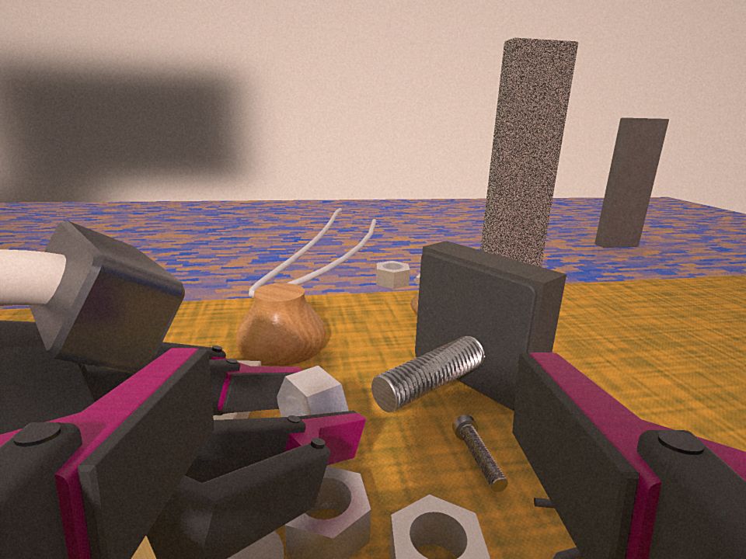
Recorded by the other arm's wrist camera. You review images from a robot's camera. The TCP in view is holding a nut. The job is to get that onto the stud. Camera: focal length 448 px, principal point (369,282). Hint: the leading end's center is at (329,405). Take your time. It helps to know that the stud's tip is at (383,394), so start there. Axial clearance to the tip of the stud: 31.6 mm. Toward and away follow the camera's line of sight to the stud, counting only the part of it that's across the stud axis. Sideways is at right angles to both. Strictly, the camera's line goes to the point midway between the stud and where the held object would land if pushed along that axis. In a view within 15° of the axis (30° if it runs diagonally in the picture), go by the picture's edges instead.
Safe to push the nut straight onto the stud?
No. Tilt the nut's rear end 3 degrees down in the image, pivoting on its leading end. Move the nut 6 mm down in the image and 3 mm away from the camera. Then slide it straight on.
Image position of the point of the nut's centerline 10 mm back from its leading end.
(310,412)
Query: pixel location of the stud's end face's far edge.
(374,398)
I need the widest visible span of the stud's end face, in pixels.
37 px
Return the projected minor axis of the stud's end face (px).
21 px
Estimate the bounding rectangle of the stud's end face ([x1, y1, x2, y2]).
[371, 377, 395, 411]
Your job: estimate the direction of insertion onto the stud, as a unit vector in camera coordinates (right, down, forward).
[0.76, -0.21, 0.61]
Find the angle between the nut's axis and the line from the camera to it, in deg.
63 degrees
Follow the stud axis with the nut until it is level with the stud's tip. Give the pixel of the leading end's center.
(381,381)
